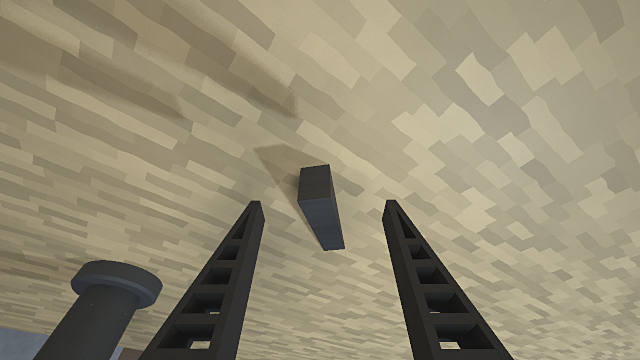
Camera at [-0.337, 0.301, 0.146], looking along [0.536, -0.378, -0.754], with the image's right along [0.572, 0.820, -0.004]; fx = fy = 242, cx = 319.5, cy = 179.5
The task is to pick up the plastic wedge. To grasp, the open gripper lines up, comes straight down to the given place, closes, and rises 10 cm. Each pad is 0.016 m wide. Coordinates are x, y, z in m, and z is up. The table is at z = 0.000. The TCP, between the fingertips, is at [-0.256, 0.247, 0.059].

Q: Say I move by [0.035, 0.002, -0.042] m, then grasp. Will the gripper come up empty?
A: Yes.

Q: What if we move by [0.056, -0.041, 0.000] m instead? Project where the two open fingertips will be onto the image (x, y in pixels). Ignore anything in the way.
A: [275, 274] and [365, 274]

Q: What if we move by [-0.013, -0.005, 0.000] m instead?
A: [238, 200] and [364, 199]

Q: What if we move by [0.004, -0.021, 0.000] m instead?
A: [240, 228] and [352, 227]
